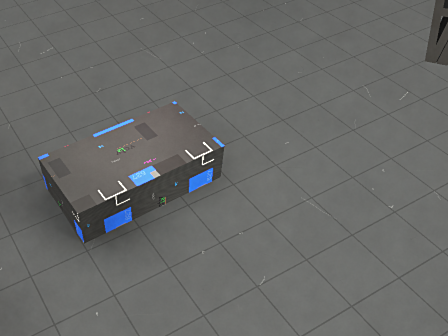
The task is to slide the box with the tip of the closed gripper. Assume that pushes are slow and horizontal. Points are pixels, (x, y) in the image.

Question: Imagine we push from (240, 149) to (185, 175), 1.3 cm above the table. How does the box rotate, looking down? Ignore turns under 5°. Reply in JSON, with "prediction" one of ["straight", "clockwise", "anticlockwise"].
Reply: {"prediction": "clockwise"}
